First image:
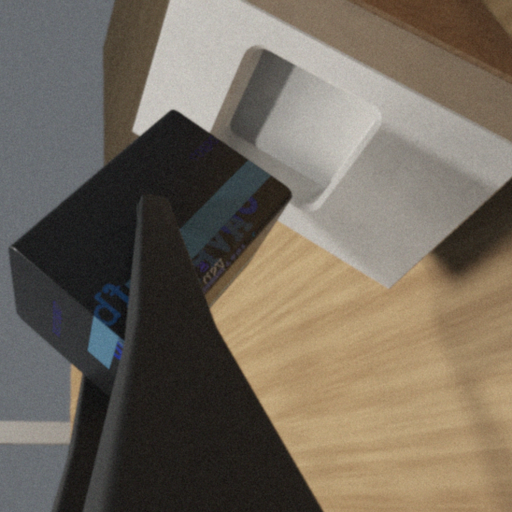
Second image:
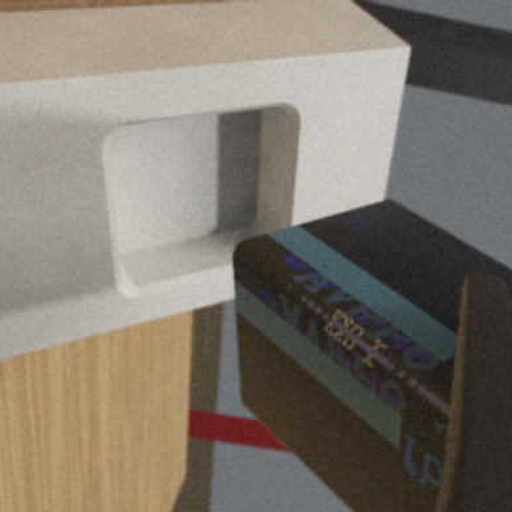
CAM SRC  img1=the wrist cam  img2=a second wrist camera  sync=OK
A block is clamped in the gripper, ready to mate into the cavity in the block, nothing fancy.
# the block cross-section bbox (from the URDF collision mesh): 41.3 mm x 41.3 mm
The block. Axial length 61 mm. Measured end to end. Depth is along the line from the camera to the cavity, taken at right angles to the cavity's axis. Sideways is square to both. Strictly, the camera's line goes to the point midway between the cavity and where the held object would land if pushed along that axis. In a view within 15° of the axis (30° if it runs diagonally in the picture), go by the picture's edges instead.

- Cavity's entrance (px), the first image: (284, 134)
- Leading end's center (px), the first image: (211, 193)
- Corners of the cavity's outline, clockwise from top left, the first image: (254, 46), (380, 115), (310, 210), (208, 149)
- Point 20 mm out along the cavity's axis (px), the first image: (260, 163)
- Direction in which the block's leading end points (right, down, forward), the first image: [0.65, -0.64, 0.41]
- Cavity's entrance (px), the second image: (208, 203)
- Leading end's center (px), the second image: (319, 303)
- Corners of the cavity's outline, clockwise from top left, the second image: (109, 132), (294, 108), (283, 256), (125, 294)
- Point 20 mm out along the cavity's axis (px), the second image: (245, 249)
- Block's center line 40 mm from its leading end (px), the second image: (442, 397)
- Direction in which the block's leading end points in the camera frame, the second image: [-0.66, -0.50, 0.55]
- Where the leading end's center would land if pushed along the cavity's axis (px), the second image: (231, 199)
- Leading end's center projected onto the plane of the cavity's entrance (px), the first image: (268, 125)
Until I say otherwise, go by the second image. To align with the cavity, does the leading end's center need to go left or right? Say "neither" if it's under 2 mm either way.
Left
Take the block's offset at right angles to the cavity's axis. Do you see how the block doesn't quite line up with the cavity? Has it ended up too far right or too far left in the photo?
It's ended up too far right.
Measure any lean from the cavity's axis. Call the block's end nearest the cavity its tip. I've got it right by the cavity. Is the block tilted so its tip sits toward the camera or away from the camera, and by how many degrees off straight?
Tip away from the camera, 4°
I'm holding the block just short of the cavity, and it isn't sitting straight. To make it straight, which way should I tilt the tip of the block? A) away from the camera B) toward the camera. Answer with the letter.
B
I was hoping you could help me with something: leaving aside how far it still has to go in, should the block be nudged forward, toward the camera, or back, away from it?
forward
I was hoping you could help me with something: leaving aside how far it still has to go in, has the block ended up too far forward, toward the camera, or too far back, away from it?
back
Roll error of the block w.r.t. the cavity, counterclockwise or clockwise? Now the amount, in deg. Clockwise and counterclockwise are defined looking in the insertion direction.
0 deg
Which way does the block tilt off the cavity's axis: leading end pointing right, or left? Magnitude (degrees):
Left, 9 deg
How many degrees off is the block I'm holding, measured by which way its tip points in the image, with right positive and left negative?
-9°
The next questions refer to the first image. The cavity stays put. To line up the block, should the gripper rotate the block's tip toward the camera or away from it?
Rotate the tip 10° away from the camera.
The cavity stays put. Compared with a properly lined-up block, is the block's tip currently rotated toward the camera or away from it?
The tip is rotated 10° toward the camera.
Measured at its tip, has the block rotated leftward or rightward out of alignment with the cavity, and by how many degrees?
Rightward, 4°
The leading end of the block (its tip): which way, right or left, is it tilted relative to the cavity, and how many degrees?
Right, 4°
